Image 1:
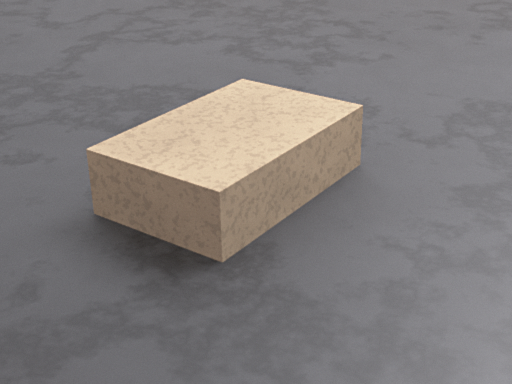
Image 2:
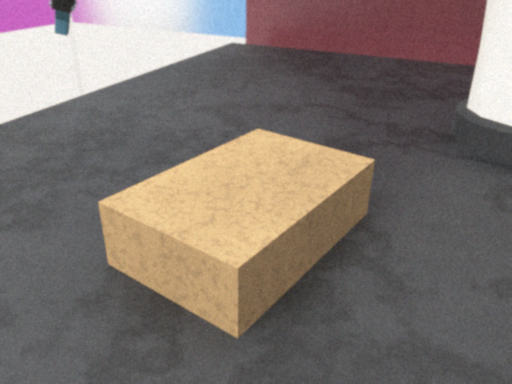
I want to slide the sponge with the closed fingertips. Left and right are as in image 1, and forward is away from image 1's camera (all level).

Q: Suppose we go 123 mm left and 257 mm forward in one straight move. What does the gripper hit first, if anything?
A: Nothing
